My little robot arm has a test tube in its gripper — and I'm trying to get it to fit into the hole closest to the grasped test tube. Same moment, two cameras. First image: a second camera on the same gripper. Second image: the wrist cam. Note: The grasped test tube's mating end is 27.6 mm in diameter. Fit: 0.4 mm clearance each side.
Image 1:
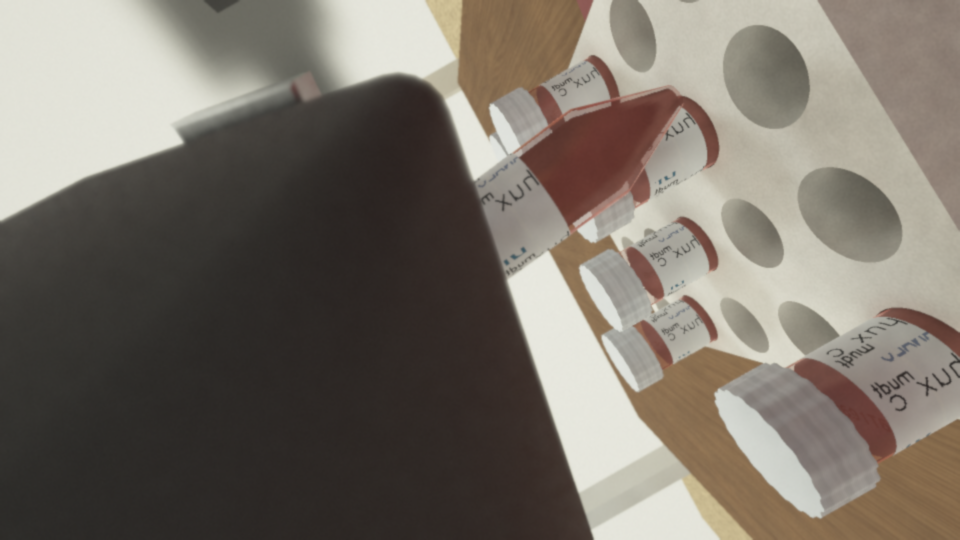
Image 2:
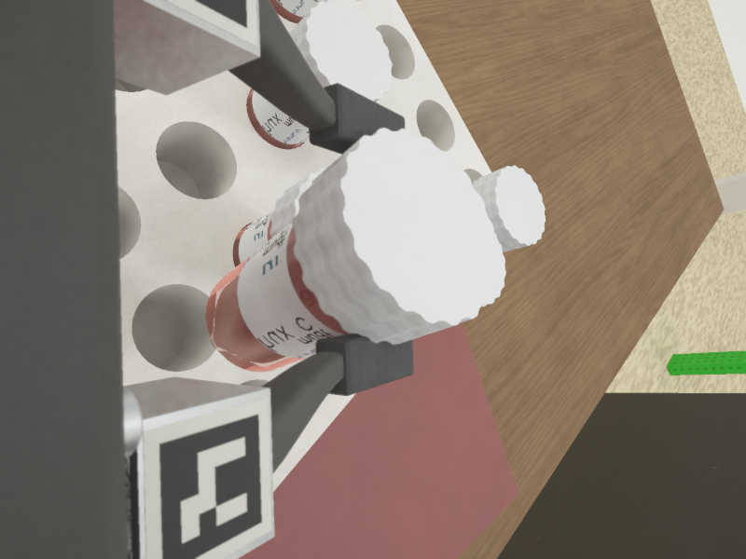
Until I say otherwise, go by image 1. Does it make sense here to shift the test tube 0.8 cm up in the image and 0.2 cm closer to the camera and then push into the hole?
Not yet. That move goes the wrong way. Tilt the test tube's back end 7 degrees up in the image and 4 degrees closer to the camera, pivoting on its tip. Move the test tube 0.8 cm down in the image and 0.2 cm closer to the camera. Then slide it straight in.
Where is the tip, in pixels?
[674, 96]
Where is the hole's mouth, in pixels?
[762, 79]
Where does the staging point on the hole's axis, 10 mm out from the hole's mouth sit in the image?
[729, 98]
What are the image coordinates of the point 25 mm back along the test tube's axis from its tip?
[596, 153]
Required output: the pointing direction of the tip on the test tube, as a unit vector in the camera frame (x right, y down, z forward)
[0.81, -0.59, -0.08]
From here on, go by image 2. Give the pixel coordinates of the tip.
[222, 339]
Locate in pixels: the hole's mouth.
[179, 327]
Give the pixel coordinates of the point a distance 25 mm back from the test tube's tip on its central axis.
[259, 318]
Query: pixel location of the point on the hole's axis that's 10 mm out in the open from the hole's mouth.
[189, 324]
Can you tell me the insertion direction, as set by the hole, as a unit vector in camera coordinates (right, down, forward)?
[-0.62, 0.17, 0.76]
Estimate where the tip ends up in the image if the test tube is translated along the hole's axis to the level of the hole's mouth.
[196, 344]
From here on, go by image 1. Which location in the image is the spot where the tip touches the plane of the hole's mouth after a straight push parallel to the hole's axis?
[745, 55]
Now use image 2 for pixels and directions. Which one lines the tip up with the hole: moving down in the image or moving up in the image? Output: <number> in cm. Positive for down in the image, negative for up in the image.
-0.7
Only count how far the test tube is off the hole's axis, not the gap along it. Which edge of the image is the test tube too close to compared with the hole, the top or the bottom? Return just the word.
bottom
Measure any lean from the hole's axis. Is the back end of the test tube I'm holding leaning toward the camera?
No.
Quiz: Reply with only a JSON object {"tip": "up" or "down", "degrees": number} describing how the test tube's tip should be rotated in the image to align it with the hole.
{"tip": "up", "degrees": 8}
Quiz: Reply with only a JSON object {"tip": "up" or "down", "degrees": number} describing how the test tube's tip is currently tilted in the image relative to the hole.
{"tip": "down", "degrees": 8}
